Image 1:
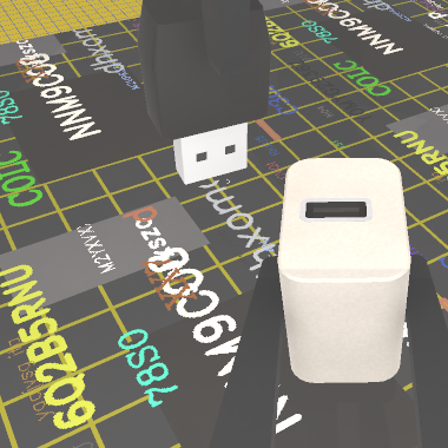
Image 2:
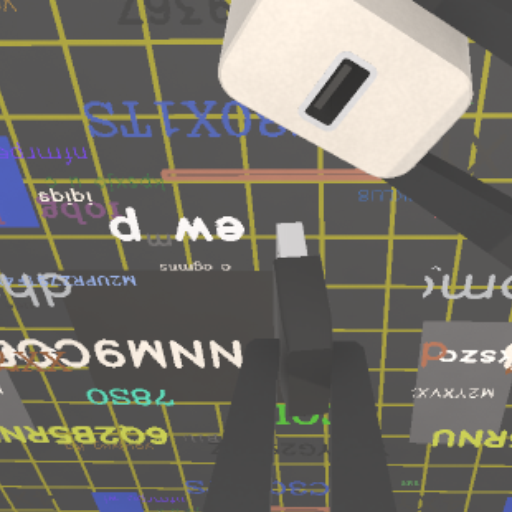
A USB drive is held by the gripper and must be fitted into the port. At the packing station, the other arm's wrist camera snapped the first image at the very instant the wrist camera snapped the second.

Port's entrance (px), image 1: (336, 209)
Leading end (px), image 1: (212, 169)
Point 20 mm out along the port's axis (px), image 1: (334, 125)
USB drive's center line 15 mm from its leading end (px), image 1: (208, 100)
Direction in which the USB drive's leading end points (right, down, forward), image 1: [-0.15, 0.59, 0.79]
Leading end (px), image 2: (288, 248)
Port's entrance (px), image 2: (336, 93)
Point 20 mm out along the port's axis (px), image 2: (332, 173)
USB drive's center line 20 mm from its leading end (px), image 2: (301, 330)
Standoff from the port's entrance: 14.5 mm
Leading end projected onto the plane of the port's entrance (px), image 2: (294, 193)
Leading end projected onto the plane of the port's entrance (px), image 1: (224, 227)

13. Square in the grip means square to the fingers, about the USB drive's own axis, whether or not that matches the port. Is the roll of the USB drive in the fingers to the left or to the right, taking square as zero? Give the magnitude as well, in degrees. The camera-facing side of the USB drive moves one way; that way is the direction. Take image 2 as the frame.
0°

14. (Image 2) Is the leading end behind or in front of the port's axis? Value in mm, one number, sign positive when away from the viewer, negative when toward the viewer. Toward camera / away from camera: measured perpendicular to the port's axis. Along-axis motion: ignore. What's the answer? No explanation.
22.3

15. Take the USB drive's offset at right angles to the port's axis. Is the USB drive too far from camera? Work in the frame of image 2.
Yes

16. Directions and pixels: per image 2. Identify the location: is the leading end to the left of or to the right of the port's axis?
Left

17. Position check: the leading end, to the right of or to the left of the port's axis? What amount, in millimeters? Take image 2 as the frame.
6.1 mm left

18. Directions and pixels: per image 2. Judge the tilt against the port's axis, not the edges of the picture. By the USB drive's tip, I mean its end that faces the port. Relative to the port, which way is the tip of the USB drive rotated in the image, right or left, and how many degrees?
Left, 10 degrees

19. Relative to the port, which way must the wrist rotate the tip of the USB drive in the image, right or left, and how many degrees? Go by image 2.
Right, 10 degrees

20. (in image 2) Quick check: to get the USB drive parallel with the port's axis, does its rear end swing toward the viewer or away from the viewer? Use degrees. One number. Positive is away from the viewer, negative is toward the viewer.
4

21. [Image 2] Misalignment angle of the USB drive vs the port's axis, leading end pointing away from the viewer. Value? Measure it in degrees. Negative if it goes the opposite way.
4

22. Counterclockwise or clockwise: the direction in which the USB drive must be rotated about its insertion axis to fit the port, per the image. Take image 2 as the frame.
clockwise

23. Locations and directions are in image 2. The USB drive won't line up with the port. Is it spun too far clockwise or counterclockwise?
It's spun 30° too far counterclockwise.
